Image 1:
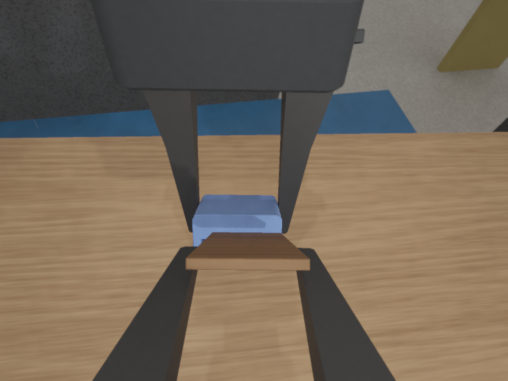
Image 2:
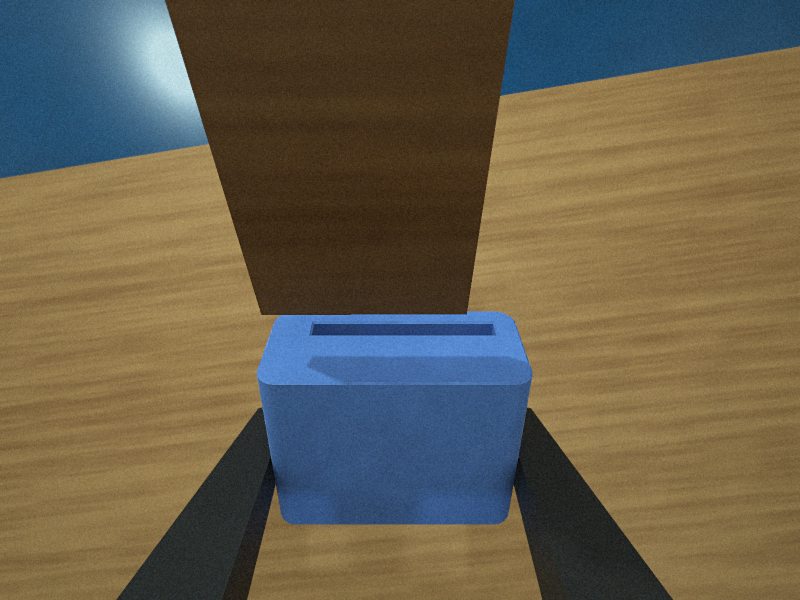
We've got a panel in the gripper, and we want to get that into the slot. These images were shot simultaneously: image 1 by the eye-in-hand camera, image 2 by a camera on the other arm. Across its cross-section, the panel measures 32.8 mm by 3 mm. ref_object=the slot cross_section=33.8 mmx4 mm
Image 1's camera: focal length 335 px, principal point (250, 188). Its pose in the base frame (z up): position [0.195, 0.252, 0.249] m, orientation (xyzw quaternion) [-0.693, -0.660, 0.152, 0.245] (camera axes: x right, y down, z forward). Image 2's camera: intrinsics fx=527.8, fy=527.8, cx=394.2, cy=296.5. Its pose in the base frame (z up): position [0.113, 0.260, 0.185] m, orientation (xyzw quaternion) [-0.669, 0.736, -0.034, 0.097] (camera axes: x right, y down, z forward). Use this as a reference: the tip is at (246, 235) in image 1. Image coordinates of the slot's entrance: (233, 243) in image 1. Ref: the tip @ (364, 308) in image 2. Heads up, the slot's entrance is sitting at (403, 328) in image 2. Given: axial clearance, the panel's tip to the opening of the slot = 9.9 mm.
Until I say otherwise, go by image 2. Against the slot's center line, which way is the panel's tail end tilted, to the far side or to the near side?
Near side

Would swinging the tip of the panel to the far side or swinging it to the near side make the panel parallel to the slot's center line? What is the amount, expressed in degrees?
Near side, 18°

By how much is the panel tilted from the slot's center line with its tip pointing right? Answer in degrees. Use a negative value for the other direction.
1

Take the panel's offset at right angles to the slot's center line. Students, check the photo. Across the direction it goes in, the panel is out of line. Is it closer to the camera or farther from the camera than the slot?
Closer
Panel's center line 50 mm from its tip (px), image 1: (247, 251)
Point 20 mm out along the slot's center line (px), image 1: (232, 261)
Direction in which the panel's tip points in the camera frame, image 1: [-0.02, 0.04, 1.00]
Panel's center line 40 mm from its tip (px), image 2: (346, 62)
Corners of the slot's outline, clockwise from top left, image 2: (314, 322), (493, 322), (496, 334), (311, 334)
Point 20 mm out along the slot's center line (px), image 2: (404, 228)
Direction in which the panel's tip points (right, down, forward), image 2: [0.01, 0.66, 0.75]
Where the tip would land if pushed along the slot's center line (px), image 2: (366, 356)
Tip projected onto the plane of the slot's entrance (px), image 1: (246, 227)

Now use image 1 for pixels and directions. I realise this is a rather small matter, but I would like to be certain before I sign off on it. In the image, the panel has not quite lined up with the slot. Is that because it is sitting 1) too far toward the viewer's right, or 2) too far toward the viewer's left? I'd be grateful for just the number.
1

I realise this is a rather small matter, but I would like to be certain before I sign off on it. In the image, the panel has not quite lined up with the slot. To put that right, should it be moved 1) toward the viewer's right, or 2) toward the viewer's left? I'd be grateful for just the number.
2
